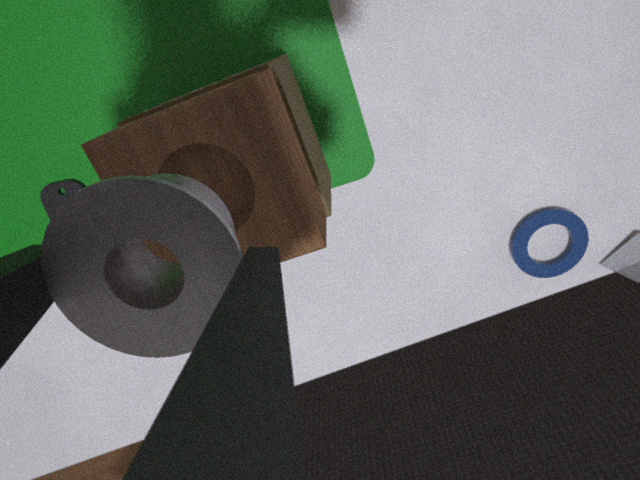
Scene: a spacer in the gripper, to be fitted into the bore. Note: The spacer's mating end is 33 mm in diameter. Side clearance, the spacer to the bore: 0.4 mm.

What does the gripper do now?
It's lined up and straight, so push it straight in.
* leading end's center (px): (173, 232)
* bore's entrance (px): (205, 192)
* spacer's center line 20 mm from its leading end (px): (150, 265)
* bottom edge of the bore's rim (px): (209, 238)
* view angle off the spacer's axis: 27°
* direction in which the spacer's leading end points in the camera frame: [-0.01, -0.39, 0.92]
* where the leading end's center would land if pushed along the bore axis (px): (205, 191)
